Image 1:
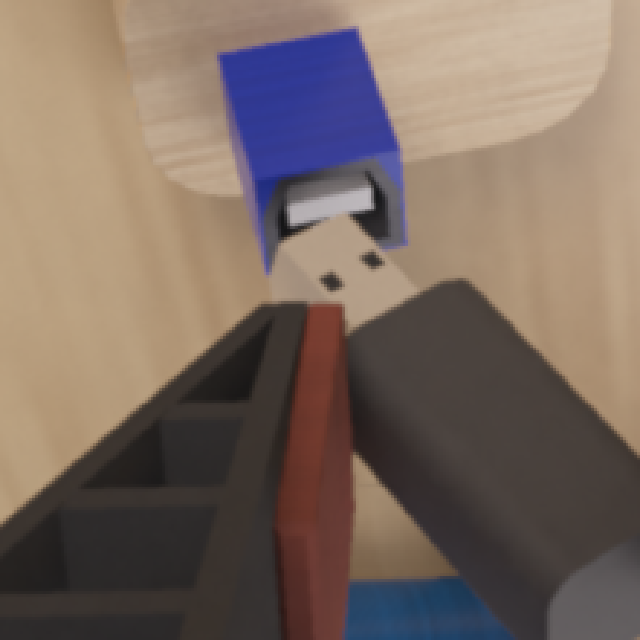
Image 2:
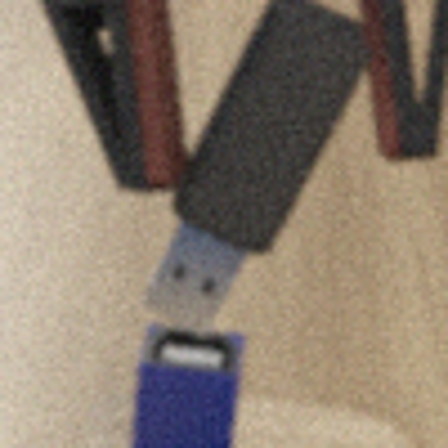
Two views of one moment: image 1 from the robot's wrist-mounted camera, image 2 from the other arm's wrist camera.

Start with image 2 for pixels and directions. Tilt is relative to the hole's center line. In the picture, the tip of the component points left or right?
left

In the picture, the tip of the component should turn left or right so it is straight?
right

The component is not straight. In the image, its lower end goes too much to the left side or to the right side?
left

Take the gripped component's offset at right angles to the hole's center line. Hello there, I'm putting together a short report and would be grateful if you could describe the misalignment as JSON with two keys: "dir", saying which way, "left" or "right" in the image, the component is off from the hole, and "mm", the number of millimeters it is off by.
{"dir": "left", "mm": 2.3}

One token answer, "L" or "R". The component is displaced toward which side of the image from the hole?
L
